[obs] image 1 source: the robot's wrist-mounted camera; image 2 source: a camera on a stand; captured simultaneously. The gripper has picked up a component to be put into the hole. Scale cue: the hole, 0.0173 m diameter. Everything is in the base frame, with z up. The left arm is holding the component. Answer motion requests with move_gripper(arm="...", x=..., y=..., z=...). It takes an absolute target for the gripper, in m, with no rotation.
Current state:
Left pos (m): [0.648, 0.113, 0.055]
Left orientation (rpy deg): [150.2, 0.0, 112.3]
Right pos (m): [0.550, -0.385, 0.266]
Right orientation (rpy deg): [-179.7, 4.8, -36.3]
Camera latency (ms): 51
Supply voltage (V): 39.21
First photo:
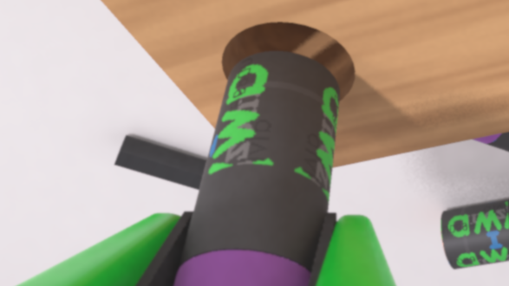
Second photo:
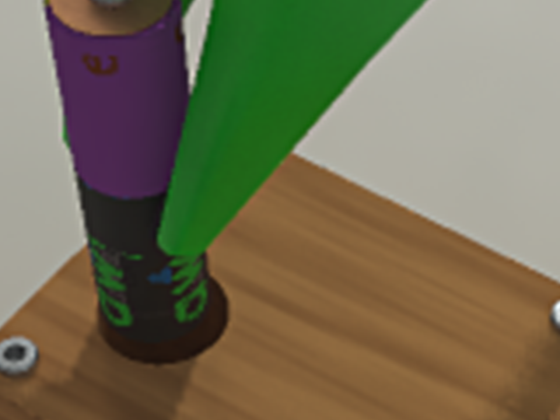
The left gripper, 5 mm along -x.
move_gripper(arm="left", x=0.643, y=0.113, z=0.055)
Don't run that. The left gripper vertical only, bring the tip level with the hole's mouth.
move_gripper(arm="left", x=0.648, y=0.113, z=0.053)
